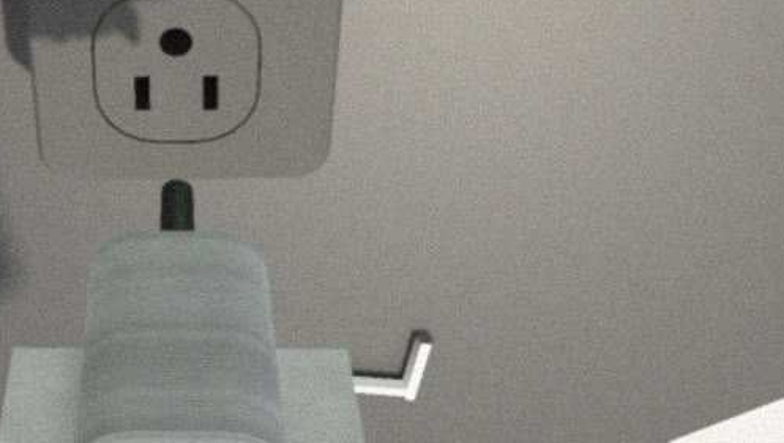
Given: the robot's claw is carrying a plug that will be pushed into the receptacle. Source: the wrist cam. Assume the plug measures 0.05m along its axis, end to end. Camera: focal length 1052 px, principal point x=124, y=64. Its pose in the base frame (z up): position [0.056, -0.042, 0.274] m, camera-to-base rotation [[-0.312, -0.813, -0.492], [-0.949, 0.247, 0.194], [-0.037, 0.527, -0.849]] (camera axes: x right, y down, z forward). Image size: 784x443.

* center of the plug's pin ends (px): x=177, y=220
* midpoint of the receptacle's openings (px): x=176, y=69
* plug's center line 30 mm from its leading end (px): x=179, y=376
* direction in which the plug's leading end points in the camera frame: [0.04, -0.53, 0.85]
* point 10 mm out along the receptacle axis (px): x=176, y=100
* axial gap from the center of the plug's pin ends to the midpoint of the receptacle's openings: 0.042 m
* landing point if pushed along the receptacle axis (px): x=175, y=72
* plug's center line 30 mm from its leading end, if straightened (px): x=178, y=376
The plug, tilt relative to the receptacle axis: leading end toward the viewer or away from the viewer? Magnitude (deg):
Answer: 0.0°
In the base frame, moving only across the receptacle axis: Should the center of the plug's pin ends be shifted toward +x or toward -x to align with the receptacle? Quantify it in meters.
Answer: 0.000 m
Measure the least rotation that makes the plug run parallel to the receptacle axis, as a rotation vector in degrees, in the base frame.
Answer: [0, 0, 0]
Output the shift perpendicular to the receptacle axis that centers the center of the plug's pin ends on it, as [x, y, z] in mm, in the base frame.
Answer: [0.5, -0.2, 0.0]
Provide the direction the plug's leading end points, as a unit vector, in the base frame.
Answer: [0.00, 0.00, -1.00]
